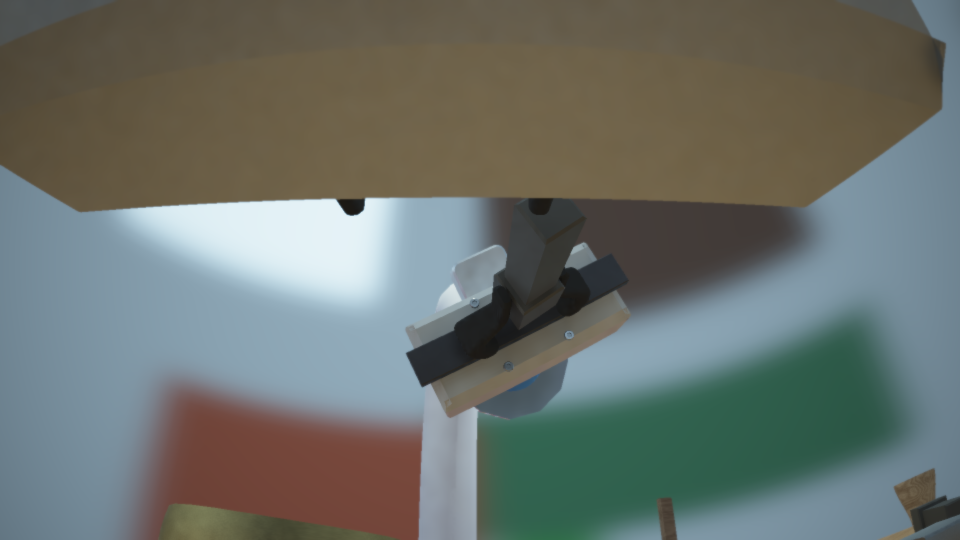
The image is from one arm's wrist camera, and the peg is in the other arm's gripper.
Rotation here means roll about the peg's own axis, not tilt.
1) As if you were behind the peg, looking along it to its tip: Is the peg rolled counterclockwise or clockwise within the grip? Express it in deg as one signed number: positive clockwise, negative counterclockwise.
+7
